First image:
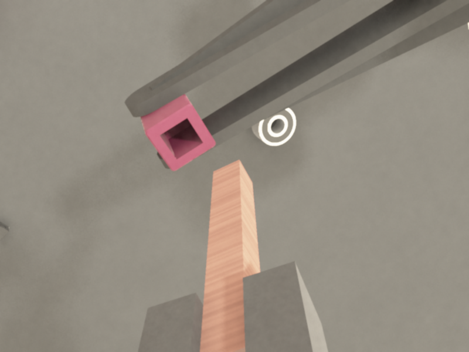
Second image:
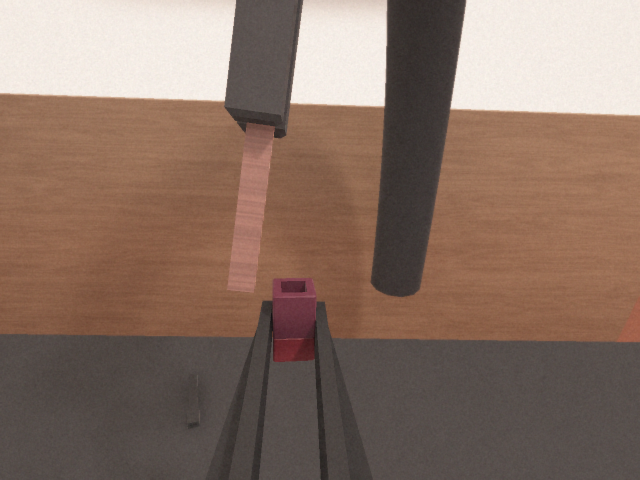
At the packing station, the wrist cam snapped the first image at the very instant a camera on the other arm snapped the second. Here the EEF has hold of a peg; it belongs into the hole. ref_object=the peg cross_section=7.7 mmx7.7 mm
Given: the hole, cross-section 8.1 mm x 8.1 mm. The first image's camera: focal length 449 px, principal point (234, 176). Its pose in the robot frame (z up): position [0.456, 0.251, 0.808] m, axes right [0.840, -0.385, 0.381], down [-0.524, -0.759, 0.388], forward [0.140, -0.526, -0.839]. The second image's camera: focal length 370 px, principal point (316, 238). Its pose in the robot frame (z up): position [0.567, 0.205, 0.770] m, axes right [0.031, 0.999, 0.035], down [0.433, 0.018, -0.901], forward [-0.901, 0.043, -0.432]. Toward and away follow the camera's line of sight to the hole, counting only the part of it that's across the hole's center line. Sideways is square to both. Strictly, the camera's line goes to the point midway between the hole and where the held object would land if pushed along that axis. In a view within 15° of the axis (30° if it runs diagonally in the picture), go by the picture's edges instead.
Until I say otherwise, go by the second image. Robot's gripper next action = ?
Swing the peg's rear end 8 degrees to the left and 14 degrees toward the viewer, pivoting on its leading end. Move the peg 16.1 mm to the right and 5.6 mm away from the viewer. Then guide it straight in.
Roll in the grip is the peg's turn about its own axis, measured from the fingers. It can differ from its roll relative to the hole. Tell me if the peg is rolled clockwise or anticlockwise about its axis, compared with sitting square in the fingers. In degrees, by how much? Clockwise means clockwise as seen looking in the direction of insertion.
5 degrees anticlockwise
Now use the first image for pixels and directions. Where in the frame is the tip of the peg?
(232, 177)
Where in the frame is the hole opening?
(181, 139)
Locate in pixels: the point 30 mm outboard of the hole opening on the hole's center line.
(209, 196)
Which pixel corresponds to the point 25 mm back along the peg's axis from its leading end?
(233, 230)
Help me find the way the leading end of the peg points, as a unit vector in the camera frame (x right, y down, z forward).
[-0.01, -0.46, 0.89]
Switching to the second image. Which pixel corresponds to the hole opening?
(293, 286)
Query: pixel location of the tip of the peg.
(241, 288)
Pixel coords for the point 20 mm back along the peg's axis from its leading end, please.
(249, 222)
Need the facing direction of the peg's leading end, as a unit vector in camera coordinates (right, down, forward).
[-0.13, 0.99, 0.07]
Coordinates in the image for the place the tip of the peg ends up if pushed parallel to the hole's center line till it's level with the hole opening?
(241, 296)
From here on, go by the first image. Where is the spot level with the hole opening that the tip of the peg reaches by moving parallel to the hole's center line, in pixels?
(230, 172)
